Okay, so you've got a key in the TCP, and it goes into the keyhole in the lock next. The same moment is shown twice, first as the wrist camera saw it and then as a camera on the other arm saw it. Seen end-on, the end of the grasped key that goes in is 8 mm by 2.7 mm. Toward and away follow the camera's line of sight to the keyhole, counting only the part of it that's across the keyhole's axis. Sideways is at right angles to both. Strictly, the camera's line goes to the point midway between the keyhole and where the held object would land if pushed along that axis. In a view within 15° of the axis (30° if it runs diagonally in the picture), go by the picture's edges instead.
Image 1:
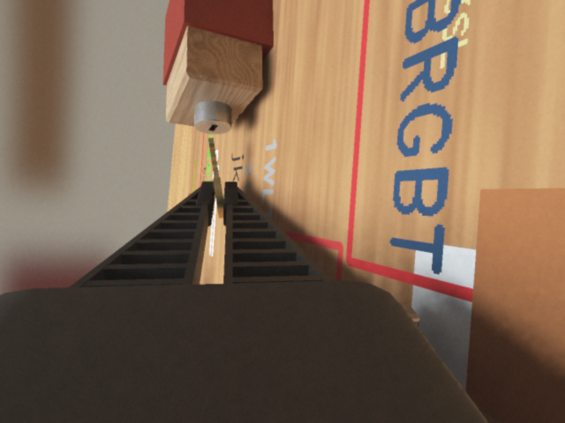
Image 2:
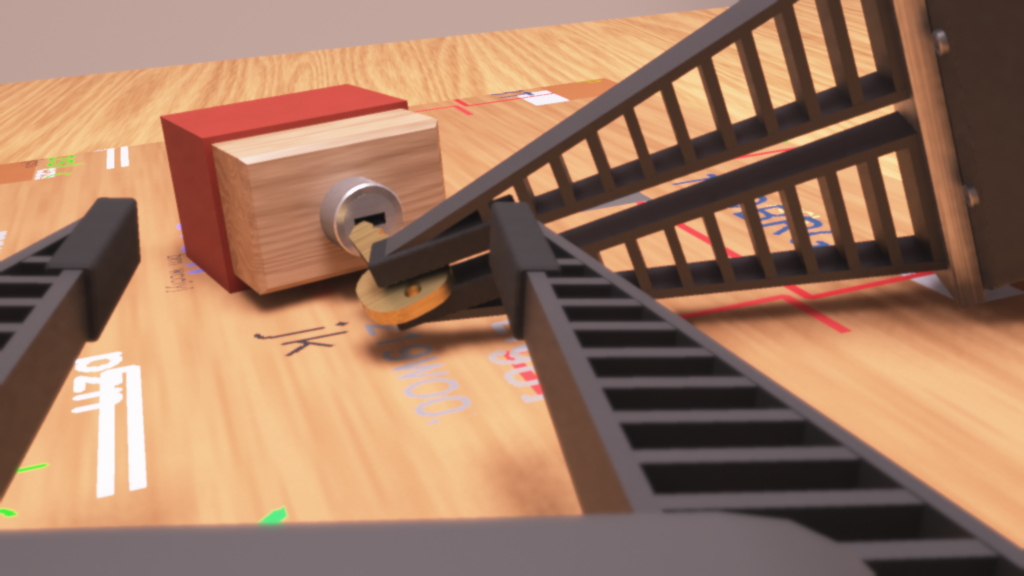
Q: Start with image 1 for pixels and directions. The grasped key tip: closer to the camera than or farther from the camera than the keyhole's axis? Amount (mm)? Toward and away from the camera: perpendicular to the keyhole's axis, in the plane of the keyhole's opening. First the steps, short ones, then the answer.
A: Image 1: leading end at (210, 138), keyhole at (213, 127)
Image 2: leading end at (361, 227), keyhole at (370, 221)
Let g be the gap along the axis, d the offset away from image 1's camera, and s the offset to the right in image 1
s ≈ -1.2 mm
In image 1 it looks 5.3 mm out along the axis: 0.92 g + 0.39 d = 5.3
In image 2 it looks 2.4 mm across the axis (down is positive): 0.8 d + 0.61 s = 2.4
Solving: g = 4.1 mm, d = 3.9 mm
Answer: 3.9 mm farther
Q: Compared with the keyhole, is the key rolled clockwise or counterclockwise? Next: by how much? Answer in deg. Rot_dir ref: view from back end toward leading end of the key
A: 18° counterclockwise
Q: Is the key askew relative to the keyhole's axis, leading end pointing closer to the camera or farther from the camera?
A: Closer
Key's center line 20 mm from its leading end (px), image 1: (216, 176)
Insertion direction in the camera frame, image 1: [-0.02, -0.98, 0.18]
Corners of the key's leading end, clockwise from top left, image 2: (355, 225), (363, 221), (367, 230), (359, 234)
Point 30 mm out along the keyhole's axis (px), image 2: (423, 248)
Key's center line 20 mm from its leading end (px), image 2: (389, 263)
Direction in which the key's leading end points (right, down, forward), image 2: [-0.42, -0.45, 0.79]
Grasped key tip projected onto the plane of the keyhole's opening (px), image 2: (354, 224)
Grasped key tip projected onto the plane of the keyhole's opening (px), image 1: (210, 130)
